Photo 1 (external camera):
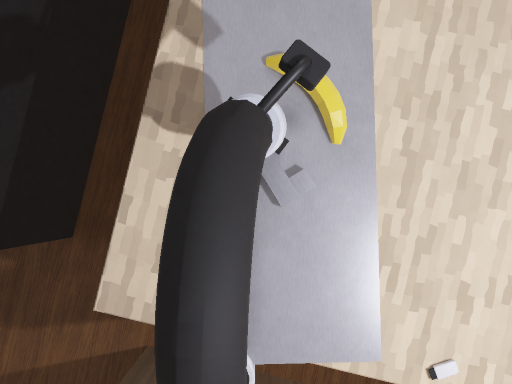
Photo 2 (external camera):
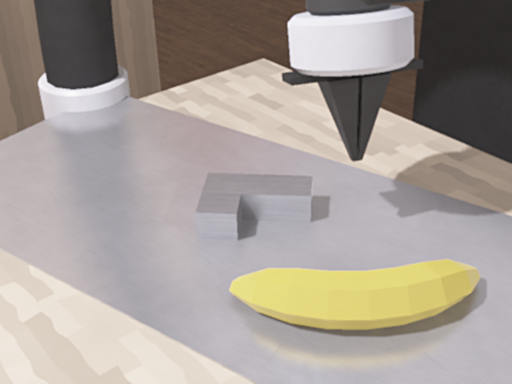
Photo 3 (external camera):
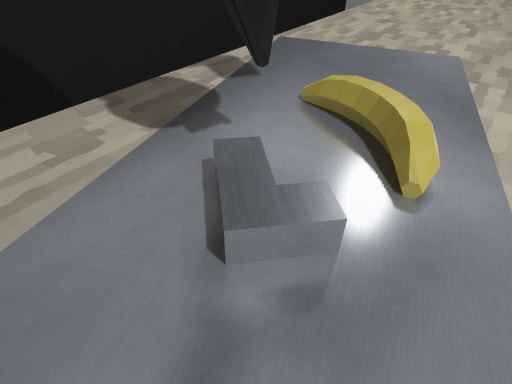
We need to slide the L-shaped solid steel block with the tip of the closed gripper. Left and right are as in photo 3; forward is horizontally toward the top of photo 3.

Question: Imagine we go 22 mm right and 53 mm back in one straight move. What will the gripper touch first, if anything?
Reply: Nothing
